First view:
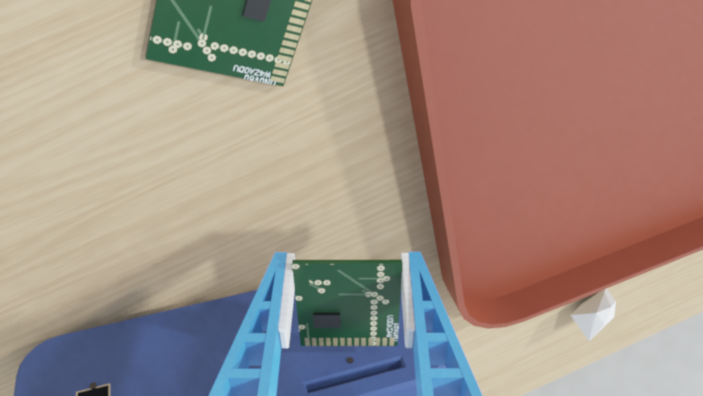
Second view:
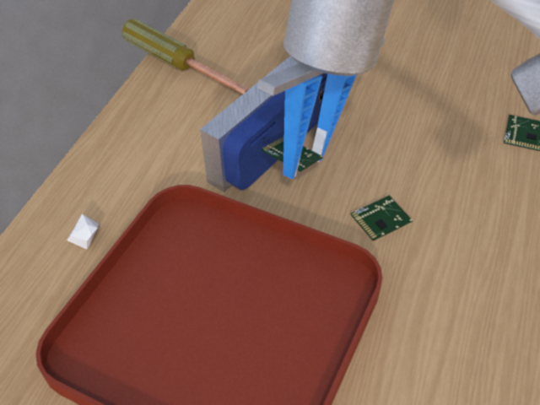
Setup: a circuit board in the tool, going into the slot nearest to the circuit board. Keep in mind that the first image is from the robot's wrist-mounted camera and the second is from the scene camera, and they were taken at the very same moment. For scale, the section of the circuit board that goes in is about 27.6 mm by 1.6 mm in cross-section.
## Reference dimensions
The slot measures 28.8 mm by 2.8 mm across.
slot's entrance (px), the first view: [355, 374]
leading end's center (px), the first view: [349, 344]
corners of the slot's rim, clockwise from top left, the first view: [305, 383], [400, 358], [403, 365], [307, 391]
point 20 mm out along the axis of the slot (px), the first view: [354, 331]
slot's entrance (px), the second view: [263, 133]
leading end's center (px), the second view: [272, 142]
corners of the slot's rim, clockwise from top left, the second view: [250, 143], [276, 120], [276, 123], [251, 145]
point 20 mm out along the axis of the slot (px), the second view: [286, 145]
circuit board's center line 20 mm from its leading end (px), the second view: [295, 155]
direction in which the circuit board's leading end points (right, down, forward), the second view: [-0.79, -0.46, 0.41]
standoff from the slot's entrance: 7.7 mm
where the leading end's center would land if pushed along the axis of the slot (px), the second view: [264, 138]
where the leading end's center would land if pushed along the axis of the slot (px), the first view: [349, 359]

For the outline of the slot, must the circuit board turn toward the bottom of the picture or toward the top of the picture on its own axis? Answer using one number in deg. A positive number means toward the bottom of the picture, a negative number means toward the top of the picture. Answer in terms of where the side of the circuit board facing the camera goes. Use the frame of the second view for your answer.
+17.1

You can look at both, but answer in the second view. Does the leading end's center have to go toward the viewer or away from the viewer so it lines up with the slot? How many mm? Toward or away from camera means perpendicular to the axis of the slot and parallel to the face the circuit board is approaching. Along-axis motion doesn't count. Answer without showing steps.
4.2 mm toward

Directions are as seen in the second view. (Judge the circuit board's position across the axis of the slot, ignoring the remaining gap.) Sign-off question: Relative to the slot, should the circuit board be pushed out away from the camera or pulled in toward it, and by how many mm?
In toward the camera, 4.2 mm

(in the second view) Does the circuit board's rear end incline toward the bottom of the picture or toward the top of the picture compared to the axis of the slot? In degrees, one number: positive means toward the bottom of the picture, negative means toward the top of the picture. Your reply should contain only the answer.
0.0

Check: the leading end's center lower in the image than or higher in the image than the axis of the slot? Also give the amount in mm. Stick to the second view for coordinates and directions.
3.2 mm lower

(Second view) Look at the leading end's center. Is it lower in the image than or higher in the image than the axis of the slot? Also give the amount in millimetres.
3.2 mm lower

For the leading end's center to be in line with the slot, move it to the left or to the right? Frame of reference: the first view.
right

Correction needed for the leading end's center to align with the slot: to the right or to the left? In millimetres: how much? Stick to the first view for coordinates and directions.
1.6 mm right
